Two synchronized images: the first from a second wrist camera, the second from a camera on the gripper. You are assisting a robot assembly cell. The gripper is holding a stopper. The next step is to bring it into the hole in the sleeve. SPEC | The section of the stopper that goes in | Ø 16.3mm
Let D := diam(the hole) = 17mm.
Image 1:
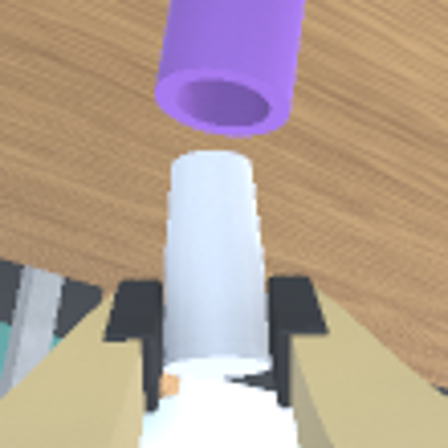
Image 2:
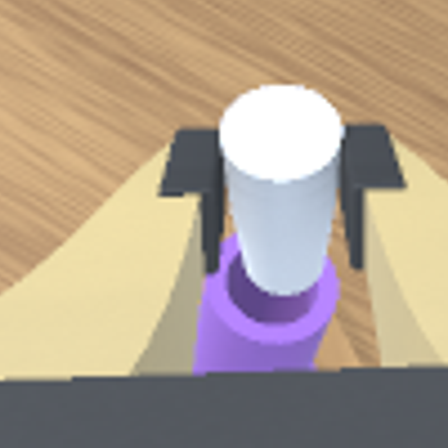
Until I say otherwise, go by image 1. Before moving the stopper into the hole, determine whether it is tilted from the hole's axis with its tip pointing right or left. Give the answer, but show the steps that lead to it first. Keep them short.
Tip at x=211, y=166
30 mm back along its center line: x=216, y=339
If it were straight, that would be at x=185, y=336
The difference has a component of 30.8 px right
At about 6.19 px/mm, that's 30.8 / 6.19 = 5.0 mm
Its back end leans asin(5.0 / 30) = 10° that way, so its tip points left
Final answer: left
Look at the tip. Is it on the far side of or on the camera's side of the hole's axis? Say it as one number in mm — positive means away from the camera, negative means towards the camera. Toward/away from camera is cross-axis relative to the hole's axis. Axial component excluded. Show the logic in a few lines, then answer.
Image 1: tip at x=211, y=166, hole at x=222, y=104
Image 2: tip at x=284, y=260, hole at x=272, y=282
Let g be the gap along the axis, d the offset away from image 1's camera, and s the offset to the right in image 1
s ≈ -0.3 mm
In image 1 it looks 10.4 mm out along the axis: 0.89 g + 0.46 d = 10.4
In image 2 it looks 4.2 mm out along the axis: 0.51 g + 0.85 d - 0.16 s = 4.2
Solving: g = 13.3 mm, d = -3.1 mm
Final answer: -3.1
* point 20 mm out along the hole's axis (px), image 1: x=206, y=209
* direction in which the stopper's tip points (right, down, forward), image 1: [-0.03, -0.97, 0.24]
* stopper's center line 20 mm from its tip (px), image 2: x=282, y=191
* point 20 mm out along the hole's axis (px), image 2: x=290, y=223
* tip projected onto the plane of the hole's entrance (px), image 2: x=273, y=298
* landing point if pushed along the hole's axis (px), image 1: x=222, y=95
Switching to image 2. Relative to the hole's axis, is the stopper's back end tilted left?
yes
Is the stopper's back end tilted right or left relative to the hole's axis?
left
